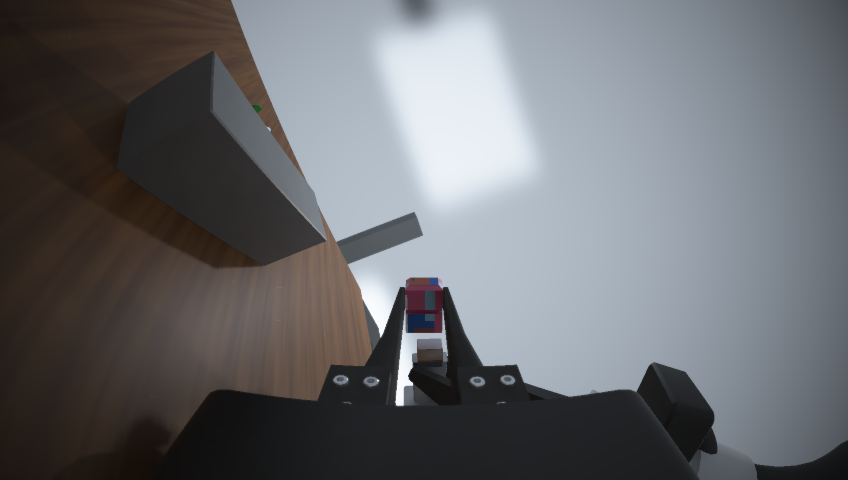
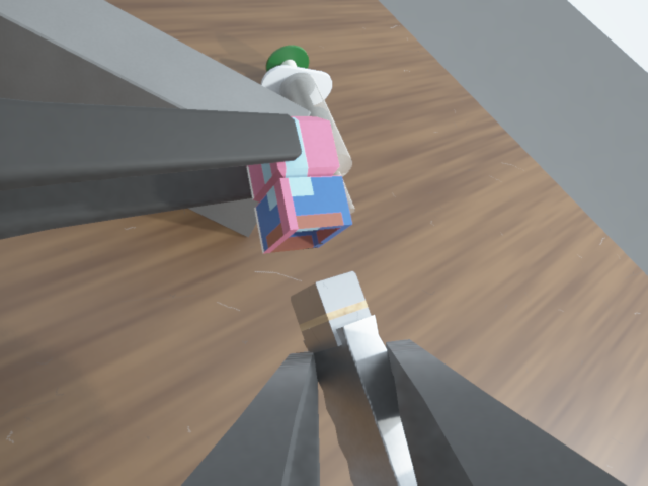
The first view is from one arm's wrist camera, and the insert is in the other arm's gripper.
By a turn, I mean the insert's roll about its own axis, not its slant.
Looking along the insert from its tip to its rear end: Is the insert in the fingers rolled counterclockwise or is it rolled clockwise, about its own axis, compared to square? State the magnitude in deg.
29 degrees counterclockwise

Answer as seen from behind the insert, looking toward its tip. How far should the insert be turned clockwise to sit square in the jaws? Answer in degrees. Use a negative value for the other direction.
-29

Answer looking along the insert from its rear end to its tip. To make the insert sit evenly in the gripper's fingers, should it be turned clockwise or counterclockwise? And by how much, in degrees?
29 degrees counterclockwise

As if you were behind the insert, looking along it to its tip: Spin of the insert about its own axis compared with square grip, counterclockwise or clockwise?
Clockwise
